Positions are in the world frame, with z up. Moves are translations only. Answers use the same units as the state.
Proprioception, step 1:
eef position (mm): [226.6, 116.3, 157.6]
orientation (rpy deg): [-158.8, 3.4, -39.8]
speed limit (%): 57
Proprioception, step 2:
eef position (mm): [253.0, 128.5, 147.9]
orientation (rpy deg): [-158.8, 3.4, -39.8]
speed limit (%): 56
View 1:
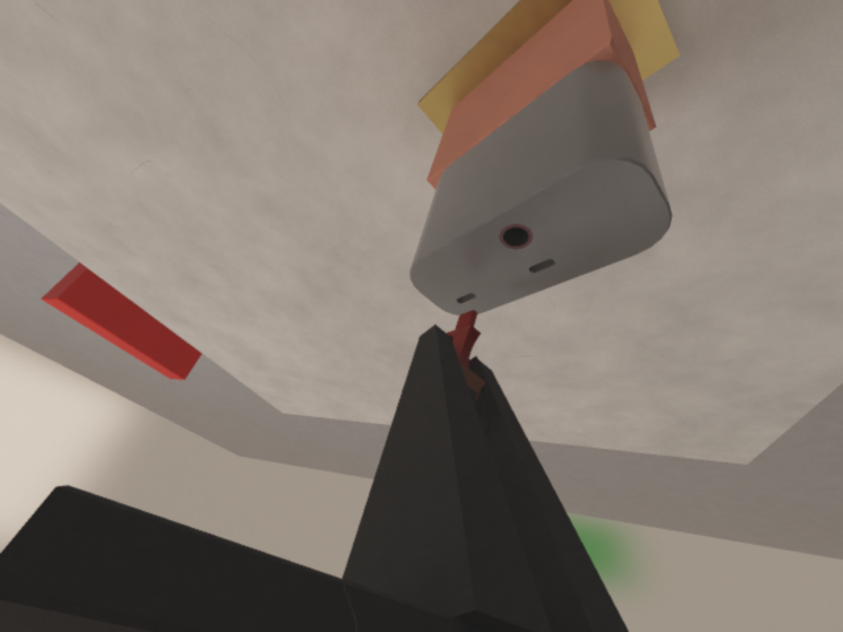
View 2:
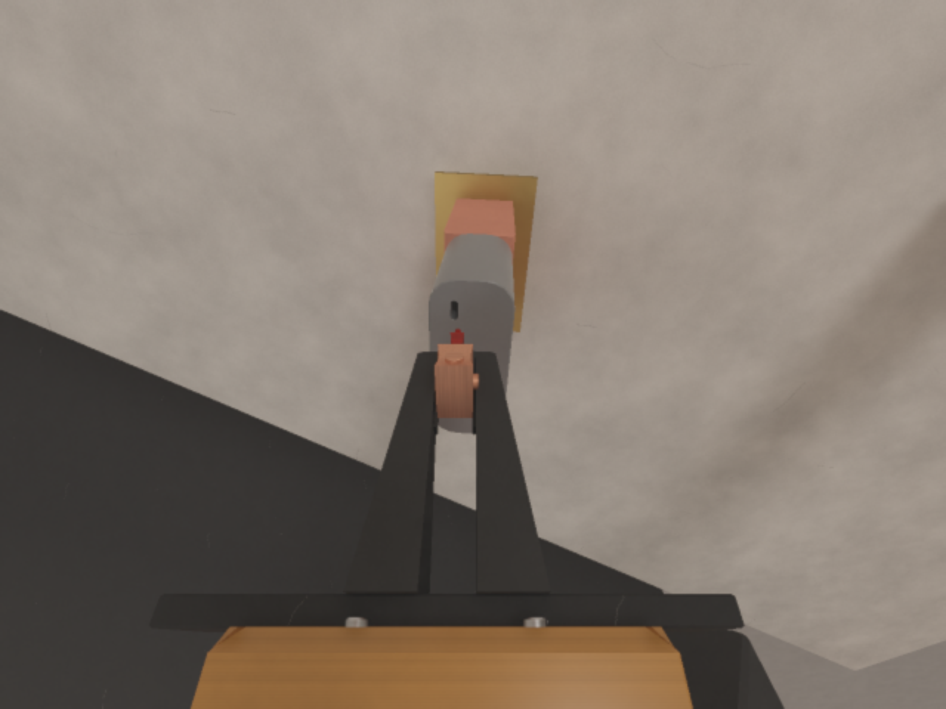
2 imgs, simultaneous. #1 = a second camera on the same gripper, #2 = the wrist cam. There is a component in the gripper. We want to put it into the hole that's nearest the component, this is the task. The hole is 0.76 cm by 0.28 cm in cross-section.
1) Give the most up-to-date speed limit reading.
56%
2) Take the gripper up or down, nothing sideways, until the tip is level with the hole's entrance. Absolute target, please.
[253.0, 128.5, 137.5]
